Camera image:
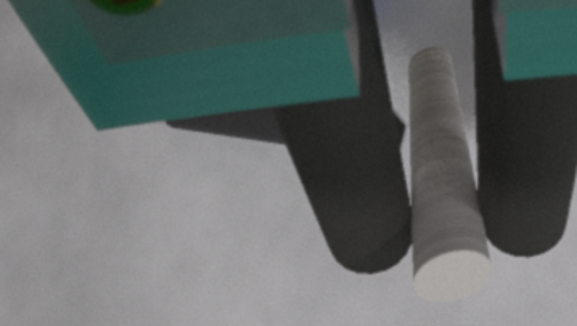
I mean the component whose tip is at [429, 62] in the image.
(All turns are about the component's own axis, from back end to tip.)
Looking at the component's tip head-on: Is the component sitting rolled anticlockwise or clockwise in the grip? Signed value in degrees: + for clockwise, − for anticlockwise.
+17.3
